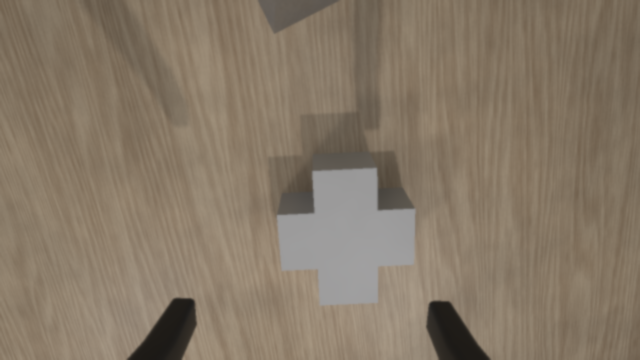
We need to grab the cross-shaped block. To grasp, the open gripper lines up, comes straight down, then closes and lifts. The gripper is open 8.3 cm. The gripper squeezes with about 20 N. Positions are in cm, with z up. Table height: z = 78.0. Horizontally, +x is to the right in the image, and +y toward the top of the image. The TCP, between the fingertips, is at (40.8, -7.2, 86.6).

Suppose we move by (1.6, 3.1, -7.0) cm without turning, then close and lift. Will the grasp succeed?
Yes
